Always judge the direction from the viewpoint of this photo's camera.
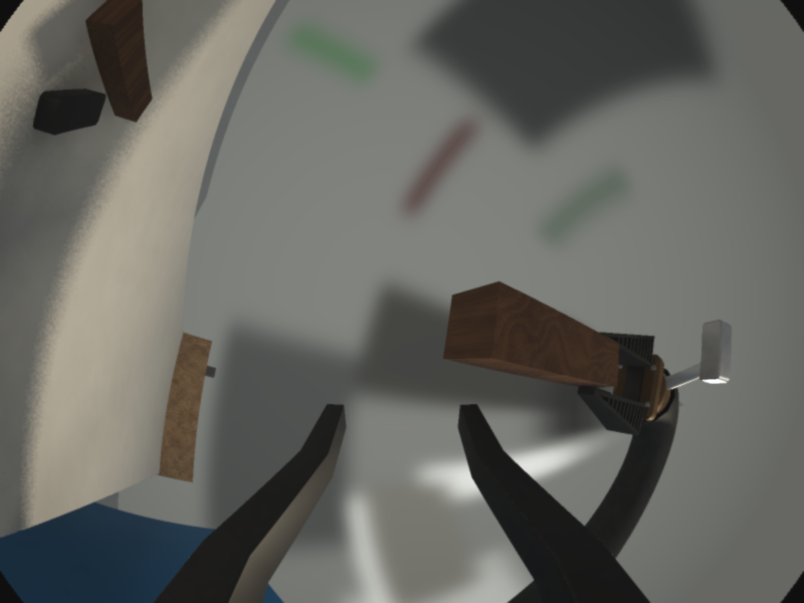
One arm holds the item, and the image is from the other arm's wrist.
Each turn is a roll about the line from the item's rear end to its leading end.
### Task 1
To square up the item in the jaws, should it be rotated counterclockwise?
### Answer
no
